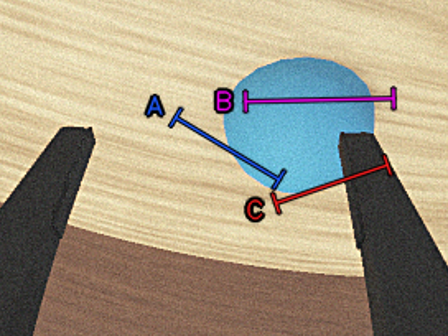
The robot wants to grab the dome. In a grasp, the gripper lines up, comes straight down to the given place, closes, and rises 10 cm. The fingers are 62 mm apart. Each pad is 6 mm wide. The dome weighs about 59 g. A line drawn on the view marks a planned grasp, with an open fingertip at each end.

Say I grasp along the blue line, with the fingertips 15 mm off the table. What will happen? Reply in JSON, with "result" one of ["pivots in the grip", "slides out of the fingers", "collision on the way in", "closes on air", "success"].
{"result": "collision on the way in"}
